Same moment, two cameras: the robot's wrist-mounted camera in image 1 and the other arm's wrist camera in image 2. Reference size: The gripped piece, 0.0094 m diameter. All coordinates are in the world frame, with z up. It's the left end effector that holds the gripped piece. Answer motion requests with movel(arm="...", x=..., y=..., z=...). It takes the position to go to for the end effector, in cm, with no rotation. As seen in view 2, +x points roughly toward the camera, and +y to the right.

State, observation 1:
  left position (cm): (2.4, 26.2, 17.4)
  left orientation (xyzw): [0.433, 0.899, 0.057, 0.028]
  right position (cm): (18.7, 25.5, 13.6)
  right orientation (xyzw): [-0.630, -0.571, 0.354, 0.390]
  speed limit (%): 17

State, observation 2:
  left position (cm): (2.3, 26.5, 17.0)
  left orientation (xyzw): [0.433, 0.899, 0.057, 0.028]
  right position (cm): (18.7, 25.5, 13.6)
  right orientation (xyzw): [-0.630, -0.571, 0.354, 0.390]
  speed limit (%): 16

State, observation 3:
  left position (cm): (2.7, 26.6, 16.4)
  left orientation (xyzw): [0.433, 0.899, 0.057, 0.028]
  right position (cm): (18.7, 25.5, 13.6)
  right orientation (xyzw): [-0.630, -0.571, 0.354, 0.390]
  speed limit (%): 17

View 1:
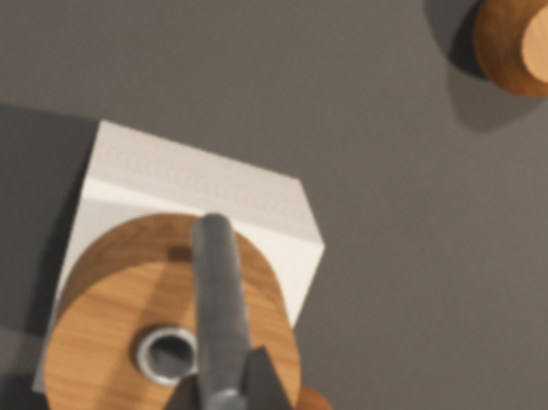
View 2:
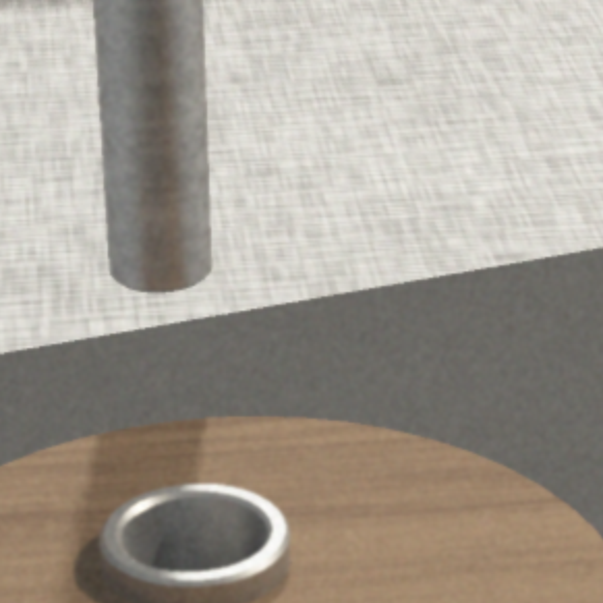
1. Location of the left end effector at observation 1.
(2.4, 26.2, 17.4)
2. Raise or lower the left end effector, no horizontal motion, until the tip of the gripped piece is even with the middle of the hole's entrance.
movel(arm="left", x=2.7, y=26.6, z=15.8)
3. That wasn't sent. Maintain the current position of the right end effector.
movel(arm="right", x=18.7, y=25.5, z=13.6)
